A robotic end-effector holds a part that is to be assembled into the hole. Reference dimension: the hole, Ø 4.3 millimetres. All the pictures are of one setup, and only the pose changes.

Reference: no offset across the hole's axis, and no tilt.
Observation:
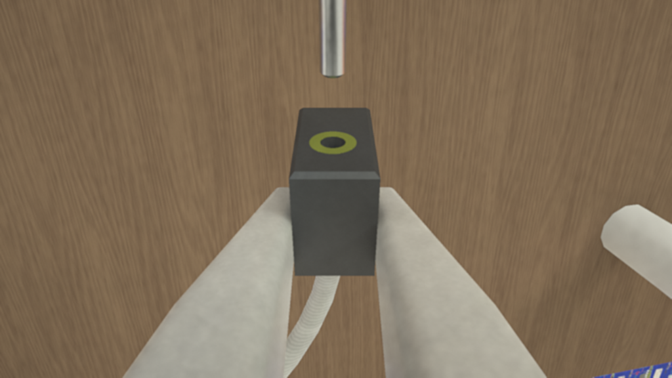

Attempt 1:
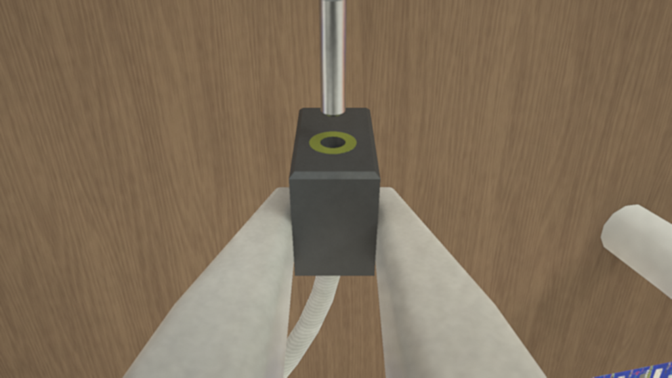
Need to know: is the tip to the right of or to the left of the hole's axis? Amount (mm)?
0 mm

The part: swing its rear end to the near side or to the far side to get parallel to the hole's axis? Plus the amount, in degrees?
0°

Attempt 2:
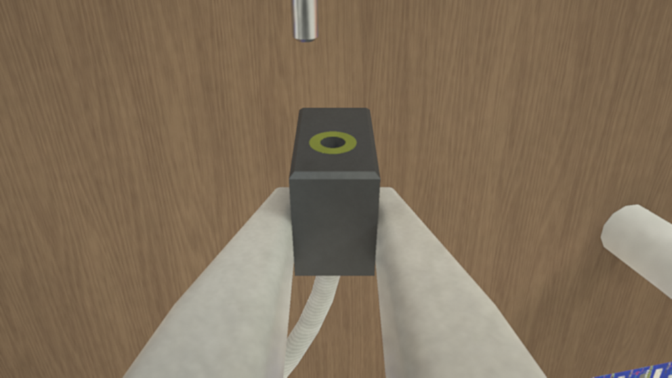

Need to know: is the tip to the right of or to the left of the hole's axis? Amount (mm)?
left, 4 mm

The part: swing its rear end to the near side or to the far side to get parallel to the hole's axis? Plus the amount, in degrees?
0°

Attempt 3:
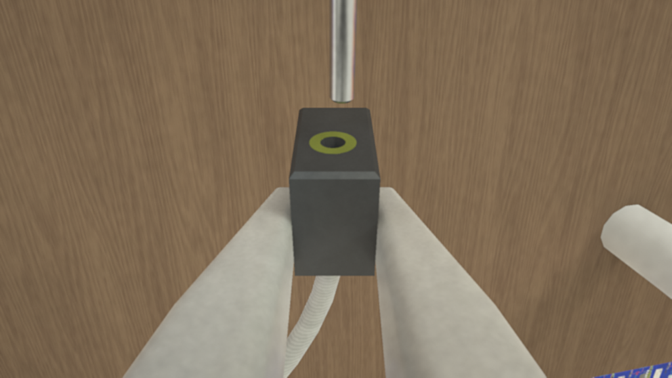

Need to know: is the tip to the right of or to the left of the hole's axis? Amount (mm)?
right, 1 mm

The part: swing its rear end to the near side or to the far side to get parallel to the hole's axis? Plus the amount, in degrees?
0°

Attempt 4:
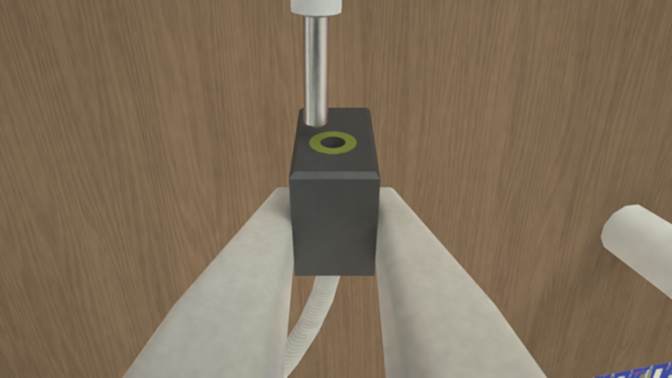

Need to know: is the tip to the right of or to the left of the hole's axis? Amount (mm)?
left, 3 mm

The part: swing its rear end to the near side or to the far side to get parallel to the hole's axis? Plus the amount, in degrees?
near side, 3°

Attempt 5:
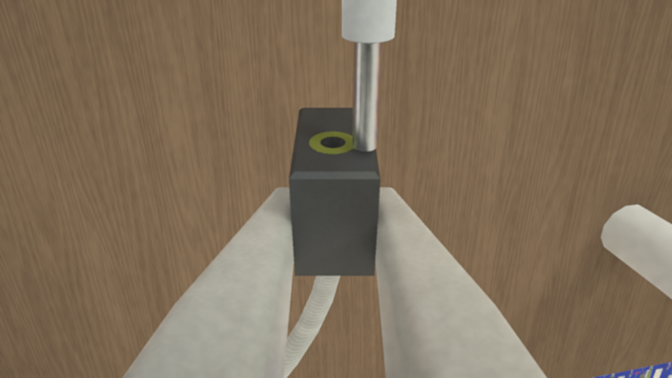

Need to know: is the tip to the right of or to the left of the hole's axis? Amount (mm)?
right, 5 mm

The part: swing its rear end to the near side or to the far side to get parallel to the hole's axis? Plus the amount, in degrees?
near side, 1°

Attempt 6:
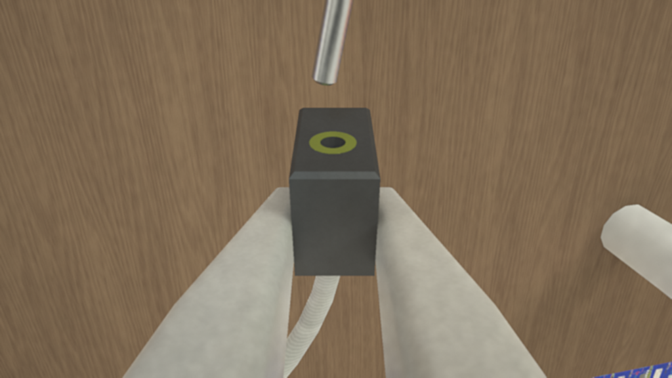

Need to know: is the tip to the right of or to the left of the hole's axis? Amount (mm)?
left, 1 mm

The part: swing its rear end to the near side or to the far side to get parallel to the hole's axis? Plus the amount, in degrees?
0°

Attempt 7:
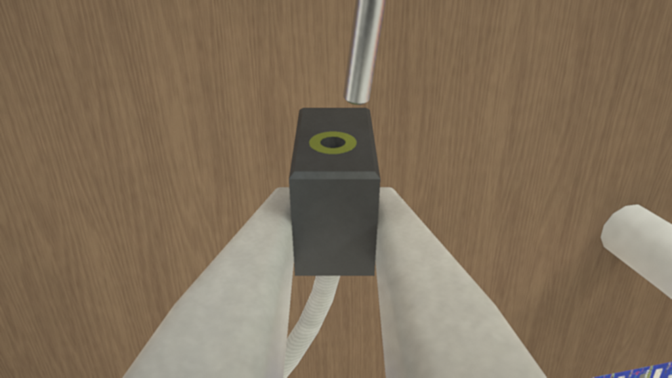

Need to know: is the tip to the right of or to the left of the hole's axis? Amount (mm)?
right, 4 mm

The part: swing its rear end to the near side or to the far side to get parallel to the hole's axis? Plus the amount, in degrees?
far side, 3°
